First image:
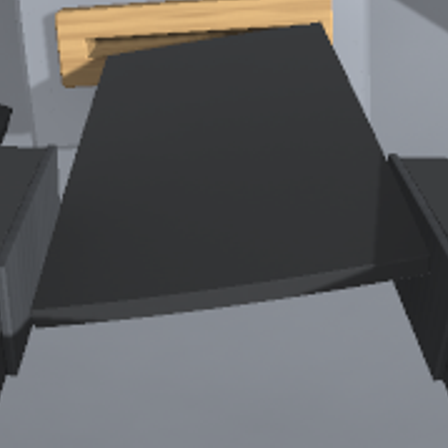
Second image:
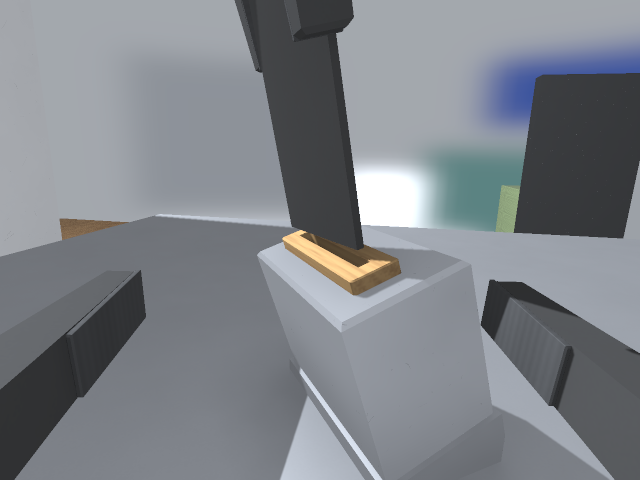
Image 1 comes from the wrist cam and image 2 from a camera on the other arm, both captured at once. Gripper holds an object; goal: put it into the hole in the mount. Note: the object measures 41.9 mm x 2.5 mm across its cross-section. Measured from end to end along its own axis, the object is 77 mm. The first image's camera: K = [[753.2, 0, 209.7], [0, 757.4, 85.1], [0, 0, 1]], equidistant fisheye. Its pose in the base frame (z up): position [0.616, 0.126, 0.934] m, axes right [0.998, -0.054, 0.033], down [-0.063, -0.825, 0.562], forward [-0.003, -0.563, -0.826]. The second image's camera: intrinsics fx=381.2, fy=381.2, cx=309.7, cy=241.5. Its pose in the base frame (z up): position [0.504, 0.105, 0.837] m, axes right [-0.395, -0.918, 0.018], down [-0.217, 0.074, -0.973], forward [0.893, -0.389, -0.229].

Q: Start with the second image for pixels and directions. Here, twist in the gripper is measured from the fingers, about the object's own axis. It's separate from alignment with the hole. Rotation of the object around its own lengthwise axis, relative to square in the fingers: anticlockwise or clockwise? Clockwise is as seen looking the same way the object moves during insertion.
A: Anticlockwise
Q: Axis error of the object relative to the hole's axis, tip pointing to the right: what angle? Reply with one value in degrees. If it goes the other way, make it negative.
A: -6.5
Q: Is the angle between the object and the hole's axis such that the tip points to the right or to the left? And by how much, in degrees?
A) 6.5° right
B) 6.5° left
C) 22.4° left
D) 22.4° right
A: B
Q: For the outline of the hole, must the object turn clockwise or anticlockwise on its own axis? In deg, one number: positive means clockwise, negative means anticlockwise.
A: 5.9
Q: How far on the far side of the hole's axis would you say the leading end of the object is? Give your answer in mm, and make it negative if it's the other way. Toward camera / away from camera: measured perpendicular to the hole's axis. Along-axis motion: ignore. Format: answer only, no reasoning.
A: 3.6
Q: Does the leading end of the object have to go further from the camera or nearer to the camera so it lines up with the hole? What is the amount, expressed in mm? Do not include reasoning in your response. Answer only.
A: Nearer, 3.6 mm
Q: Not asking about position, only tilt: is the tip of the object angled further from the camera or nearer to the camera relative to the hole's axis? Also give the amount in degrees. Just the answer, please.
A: Nearer, 2.0°
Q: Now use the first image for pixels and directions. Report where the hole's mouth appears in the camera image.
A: [194, 41]
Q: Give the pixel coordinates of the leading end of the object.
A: [214, 44]
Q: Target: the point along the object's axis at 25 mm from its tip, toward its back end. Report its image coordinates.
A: [217, 95]
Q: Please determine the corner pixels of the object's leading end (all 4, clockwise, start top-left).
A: [107, 55], [320, 21], [322, 33], [109, 67]
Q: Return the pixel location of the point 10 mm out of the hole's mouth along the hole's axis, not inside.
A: [194, 53]
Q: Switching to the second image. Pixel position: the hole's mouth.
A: [329, 246]
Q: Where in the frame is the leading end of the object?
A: [323, 236]
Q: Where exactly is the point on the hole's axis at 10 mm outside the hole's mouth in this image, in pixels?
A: [321, 218]
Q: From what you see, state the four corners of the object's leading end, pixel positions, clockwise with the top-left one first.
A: [291, 226], [297, 225], [364, 248], [357, 250]
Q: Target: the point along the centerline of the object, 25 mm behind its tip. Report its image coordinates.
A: [310, 160]
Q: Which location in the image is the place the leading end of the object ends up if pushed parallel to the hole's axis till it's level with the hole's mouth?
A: [325, 243]
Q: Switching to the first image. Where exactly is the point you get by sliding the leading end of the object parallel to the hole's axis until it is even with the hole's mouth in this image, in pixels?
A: [214, 41]
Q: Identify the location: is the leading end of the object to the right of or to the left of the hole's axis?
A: Right
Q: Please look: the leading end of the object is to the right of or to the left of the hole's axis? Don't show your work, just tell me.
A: Right
